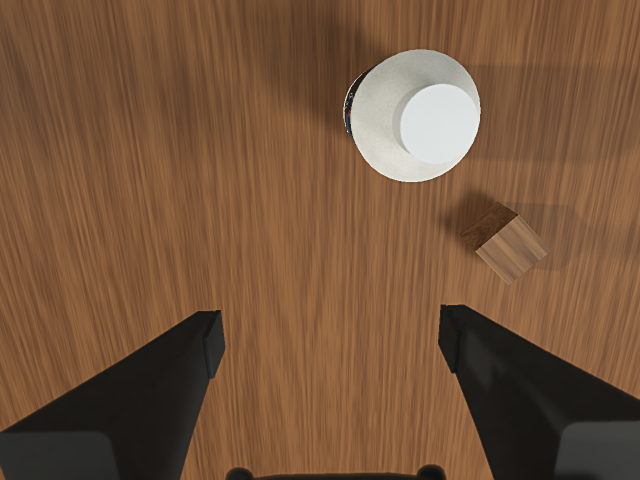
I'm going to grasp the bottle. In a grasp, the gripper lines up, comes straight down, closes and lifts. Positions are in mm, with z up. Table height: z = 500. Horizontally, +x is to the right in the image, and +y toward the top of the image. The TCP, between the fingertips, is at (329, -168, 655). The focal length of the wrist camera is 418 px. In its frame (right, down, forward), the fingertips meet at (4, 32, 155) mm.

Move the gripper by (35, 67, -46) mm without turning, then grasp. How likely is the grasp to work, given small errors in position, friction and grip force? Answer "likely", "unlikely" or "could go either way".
likely

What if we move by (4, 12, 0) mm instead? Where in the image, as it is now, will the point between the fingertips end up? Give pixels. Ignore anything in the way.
(341, 297)

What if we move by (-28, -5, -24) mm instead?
(265, 306)
